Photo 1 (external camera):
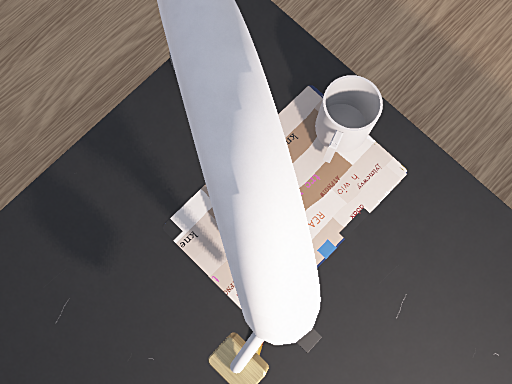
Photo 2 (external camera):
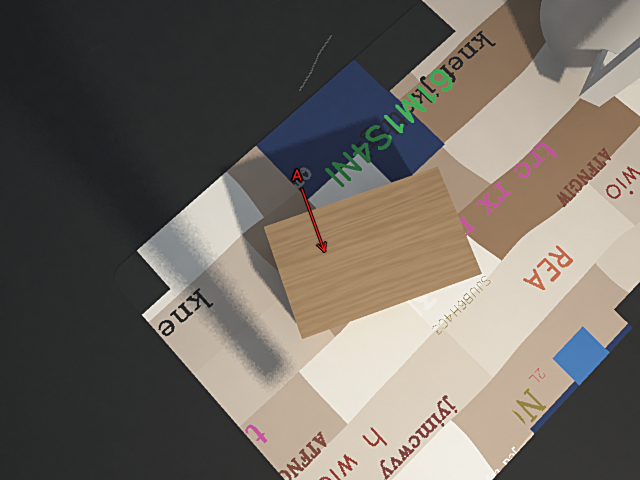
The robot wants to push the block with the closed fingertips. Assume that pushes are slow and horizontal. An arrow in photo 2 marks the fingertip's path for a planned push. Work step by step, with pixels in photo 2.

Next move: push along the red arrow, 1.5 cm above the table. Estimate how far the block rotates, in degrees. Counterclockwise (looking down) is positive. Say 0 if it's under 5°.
Center of mass: [367, 254]
Path: [301, 188] to [324, 251]
Looking along the push, its line passes 2.0 cm right of the center of mass.
Pushing on the right turns it counterclockwise.
Answer: 25
